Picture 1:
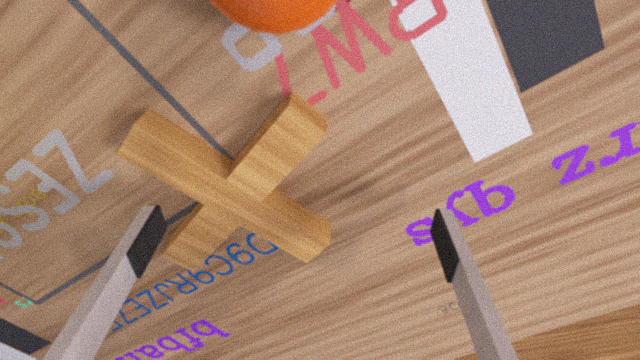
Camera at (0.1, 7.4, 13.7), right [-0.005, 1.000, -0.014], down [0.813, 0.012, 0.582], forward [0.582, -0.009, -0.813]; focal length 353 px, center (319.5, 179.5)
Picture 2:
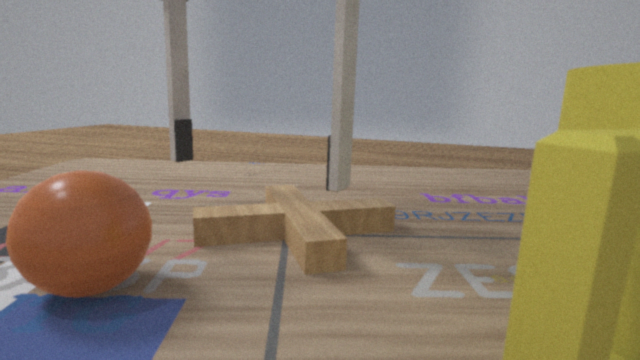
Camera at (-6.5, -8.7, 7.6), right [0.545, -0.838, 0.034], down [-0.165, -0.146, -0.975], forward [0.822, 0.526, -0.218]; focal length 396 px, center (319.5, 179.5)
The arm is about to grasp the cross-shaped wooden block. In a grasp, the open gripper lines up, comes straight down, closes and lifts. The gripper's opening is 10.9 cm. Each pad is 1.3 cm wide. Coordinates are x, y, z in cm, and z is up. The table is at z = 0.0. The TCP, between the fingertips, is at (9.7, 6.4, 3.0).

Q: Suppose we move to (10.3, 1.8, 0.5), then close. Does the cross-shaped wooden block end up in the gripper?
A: Yes.

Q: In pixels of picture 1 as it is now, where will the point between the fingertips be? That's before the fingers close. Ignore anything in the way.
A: (206, 192)

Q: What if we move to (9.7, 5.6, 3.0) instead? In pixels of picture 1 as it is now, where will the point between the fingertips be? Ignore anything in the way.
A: (278, 217)

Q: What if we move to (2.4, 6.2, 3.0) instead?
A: (282, 26)

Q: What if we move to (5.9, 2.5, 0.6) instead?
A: (202, 105)

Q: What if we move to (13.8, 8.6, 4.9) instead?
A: (350, 320)

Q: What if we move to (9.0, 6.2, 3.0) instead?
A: (293, 205)

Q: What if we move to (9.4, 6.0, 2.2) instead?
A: (289, 200)

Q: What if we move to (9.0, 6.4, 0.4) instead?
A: (302, 169)

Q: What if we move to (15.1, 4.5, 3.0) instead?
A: (263, 300)
